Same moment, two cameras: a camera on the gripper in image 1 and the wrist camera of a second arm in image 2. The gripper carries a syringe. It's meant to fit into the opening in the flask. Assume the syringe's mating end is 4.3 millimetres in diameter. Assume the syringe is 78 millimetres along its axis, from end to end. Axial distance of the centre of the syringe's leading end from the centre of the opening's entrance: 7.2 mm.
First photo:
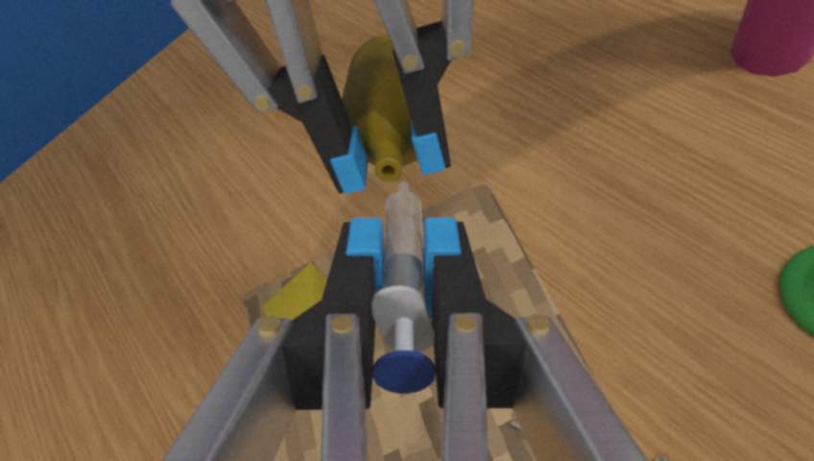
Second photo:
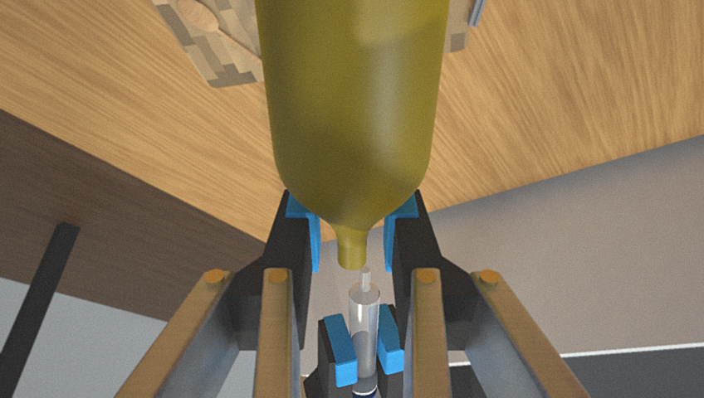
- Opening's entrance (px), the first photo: (388, 171)
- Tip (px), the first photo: (403, 185)
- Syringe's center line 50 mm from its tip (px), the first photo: (403, 286)
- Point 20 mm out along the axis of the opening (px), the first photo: (387, 203)
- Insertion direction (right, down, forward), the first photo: [-0.01, -0.61, 0.79]
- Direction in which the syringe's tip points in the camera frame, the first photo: [-0.01, -0.61, 0.79]
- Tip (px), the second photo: (365, 269)
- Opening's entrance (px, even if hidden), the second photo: (351, 260)
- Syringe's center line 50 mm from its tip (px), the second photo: (362, 352)
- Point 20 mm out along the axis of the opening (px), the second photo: (351, 299)
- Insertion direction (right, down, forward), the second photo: [0.00, -0.81, -0.59]
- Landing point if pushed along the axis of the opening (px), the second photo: (365, 255)
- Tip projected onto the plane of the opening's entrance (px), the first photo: (403, 174)
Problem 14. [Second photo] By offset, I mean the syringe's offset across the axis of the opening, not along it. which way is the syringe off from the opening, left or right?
right
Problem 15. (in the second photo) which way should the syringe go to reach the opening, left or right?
left
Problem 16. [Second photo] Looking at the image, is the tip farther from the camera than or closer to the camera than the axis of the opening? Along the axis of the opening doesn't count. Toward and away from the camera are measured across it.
Farther
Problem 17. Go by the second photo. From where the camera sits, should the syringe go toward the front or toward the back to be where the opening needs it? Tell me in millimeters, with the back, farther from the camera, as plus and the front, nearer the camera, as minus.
-3 mm
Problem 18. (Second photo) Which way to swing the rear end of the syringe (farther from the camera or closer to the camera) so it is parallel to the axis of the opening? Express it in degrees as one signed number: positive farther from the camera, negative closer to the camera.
0
